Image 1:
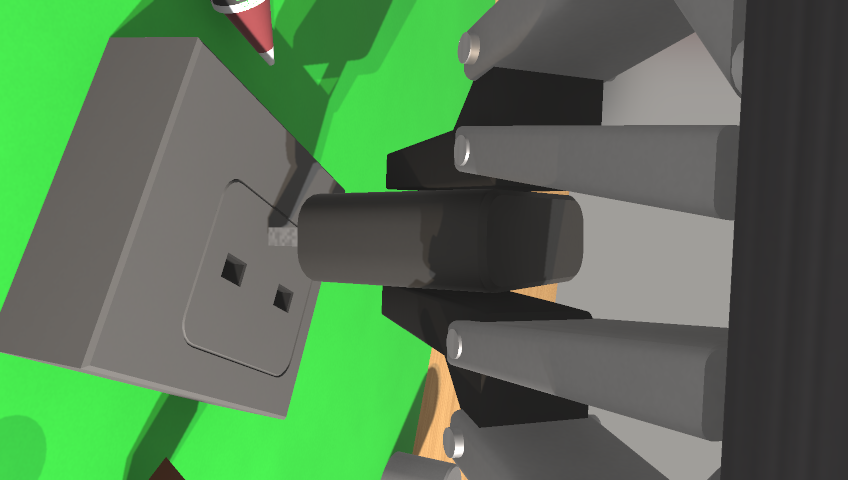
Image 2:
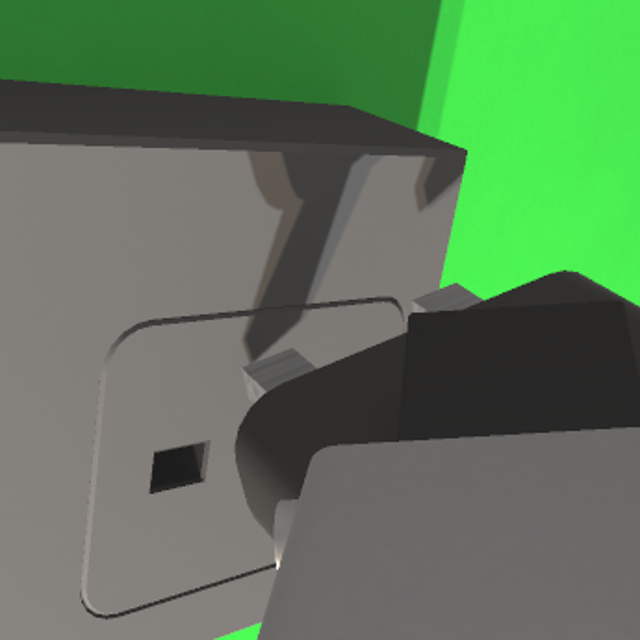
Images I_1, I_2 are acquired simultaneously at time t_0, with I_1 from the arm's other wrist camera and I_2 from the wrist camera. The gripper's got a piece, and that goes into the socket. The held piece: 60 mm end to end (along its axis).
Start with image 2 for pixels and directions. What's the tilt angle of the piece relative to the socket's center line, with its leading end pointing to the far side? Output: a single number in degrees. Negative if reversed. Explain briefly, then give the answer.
If it were straight, the piece would be seen about 50° from end-on
It's seen about 37° from end-on
Its rear end leans 50 - 37 = 13° to the near side, so its leading end points to the far side
=> +13
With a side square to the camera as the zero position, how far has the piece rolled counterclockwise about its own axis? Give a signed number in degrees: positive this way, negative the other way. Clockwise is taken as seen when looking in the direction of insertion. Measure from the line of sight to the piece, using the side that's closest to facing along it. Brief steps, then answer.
Across its leading end, its midline runs from (243, 381) to (455, 295)
Square to the camera, that would run from (279, 432) to (429, 240)
So it's rolled about 36° clockwise
=> -36
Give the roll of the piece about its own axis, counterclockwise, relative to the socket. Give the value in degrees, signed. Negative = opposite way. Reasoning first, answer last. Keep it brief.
Across its leading end, its midline runs from (243, 381) to (455, 295)
Matched to the socket, that would run from (241, 336) to (453, 336)
So it's rolled about 22° counterclockwise
=> +22
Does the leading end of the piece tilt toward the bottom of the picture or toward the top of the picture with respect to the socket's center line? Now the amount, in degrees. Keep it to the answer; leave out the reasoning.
Up, 8 degrees
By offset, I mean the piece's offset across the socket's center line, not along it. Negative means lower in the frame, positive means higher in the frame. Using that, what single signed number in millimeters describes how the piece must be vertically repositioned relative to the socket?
-17.2 mm
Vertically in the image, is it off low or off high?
High
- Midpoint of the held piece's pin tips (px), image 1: (311, 235)
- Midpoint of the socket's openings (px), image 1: (260, 285)
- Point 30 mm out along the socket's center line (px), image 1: (382, 302)
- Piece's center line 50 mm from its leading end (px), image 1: (496, 238)
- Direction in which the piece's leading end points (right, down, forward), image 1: [-0.83, -0.02, 0.56]
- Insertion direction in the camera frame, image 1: [-0.93, -0.10, 0.35]
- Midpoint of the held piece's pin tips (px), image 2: (354, 336)
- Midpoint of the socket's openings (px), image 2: (257, 450)
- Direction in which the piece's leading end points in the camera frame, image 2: [-0.58, -0.47, 0.67]
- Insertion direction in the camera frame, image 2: [-0.76, -0.42, 0.50]
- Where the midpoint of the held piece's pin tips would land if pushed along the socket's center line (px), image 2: (326, 322)
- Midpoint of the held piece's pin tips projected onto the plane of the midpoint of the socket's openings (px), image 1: (294, 234)
